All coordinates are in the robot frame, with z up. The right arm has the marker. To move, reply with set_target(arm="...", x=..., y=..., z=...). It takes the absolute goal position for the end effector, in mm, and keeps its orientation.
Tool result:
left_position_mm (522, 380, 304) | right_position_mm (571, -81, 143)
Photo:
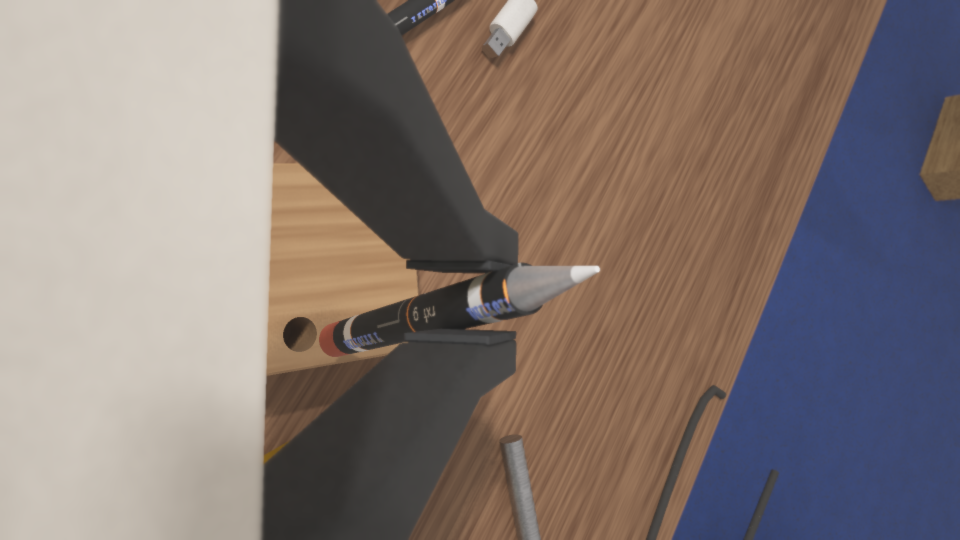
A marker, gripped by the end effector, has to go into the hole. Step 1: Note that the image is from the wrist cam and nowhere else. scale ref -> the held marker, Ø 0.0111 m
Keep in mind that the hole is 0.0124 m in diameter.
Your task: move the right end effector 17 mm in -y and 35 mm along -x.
set_target(arm="right", x=536, y=-98, z=143)
